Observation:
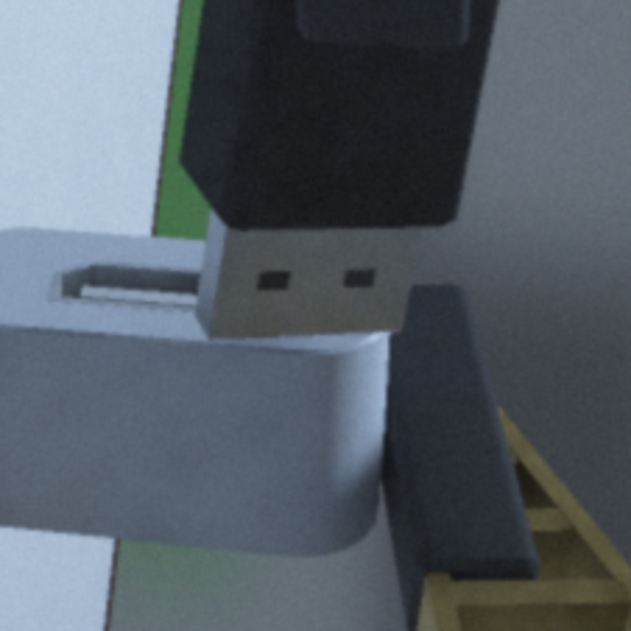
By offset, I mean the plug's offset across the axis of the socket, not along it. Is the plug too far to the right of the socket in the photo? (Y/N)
Y

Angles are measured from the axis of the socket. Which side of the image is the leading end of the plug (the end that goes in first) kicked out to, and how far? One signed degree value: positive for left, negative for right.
7°

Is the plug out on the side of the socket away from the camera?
No

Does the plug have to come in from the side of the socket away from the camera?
No

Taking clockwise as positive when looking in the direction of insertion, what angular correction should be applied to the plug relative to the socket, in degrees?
24°
